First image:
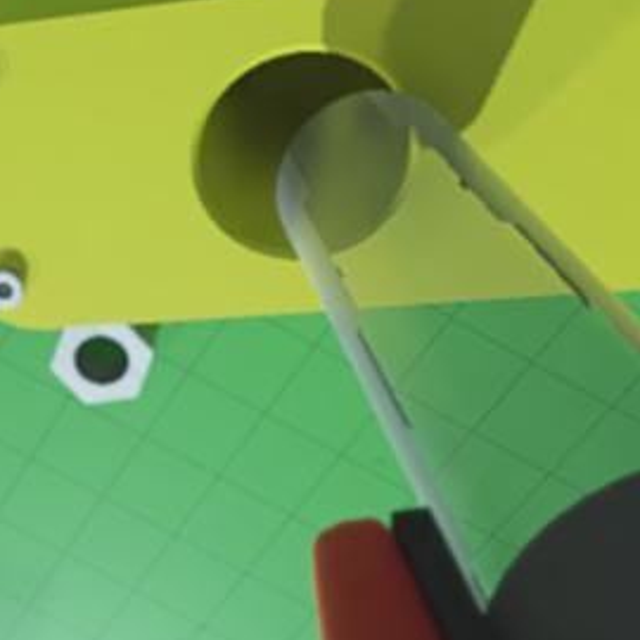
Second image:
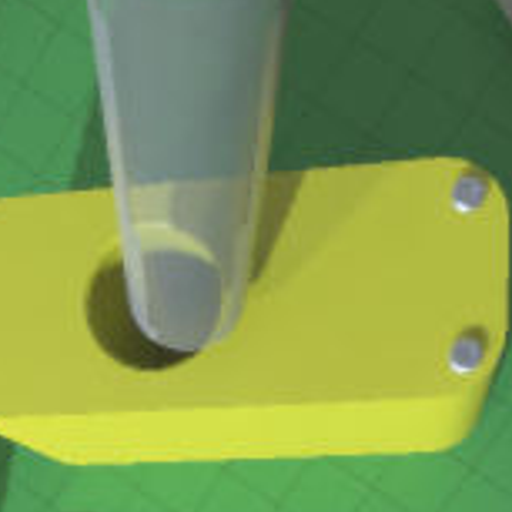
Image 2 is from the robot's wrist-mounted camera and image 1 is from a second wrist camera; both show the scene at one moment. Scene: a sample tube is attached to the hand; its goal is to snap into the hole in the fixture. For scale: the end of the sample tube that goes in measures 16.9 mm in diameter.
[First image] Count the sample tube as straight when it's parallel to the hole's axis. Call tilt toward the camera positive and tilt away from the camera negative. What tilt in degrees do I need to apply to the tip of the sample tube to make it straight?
+6°
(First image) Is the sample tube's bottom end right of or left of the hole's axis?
right
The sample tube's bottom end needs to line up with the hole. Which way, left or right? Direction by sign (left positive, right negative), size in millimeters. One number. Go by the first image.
6.1
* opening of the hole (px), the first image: (302, 157)
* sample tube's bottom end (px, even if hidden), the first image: (365, 179)
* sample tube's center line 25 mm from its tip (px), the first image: (425, 264)
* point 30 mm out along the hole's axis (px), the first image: (286, 290)
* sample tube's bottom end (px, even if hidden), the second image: (187, 294)
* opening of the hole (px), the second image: (154, 297)
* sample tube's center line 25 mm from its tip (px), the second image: (188, 216)
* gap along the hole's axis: 4.3 mm
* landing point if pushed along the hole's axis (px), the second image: (193, 302)
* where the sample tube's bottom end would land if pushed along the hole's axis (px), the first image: (366, 162)
